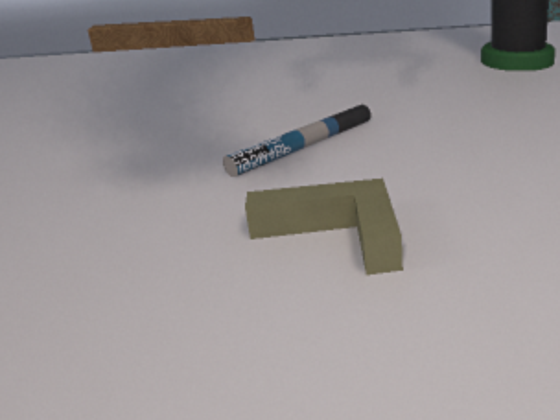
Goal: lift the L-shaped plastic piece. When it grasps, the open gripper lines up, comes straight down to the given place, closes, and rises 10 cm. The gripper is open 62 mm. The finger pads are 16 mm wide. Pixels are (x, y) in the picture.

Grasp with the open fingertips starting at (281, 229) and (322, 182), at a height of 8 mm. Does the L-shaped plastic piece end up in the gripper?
Yes
